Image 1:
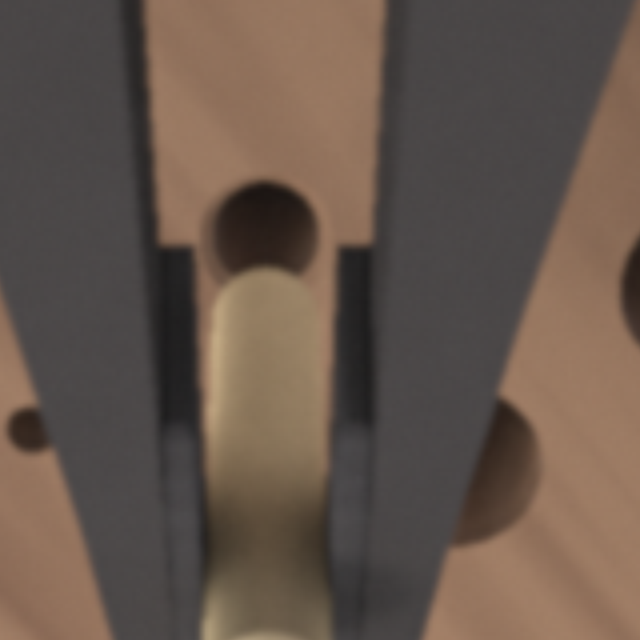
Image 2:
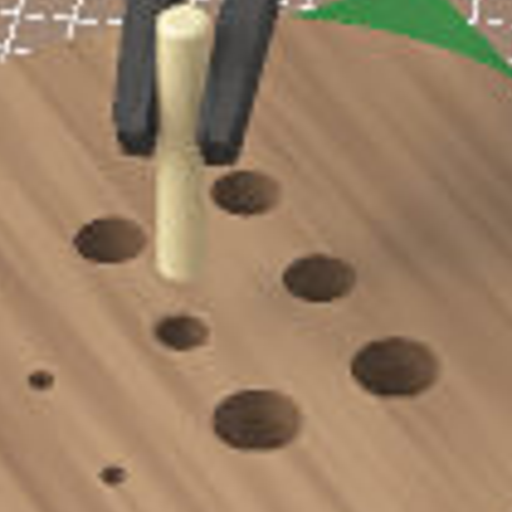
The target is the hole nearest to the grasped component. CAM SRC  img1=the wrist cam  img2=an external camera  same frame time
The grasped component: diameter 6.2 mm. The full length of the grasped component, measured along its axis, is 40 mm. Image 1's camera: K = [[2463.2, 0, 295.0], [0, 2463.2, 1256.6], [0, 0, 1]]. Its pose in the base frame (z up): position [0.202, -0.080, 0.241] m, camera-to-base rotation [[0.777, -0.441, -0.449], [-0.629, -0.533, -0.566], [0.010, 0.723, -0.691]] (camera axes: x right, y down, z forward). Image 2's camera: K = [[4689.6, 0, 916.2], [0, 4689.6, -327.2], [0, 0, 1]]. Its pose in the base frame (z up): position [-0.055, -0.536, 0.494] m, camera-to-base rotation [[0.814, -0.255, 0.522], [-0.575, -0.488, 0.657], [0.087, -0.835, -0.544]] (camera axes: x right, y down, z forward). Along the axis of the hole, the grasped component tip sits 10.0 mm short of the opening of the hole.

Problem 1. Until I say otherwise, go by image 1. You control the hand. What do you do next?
It's lined up and straight, so slide it straight in.
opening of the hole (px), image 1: (265, 240)
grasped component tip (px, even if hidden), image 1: (266, 315)
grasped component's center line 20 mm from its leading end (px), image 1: (267, 487)
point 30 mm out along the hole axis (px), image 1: (267, 487)
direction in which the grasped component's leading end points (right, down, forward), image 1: [-0.01, -0.72, 0.69]
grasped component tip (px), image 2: (182, 268)
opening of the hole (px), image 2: (182, 328)
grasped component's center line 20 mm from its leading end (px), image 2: (183, 144)
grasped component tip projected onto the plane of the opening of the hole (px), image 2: (182, 328)
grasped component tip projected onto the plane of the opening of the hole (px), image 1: (265, 240)
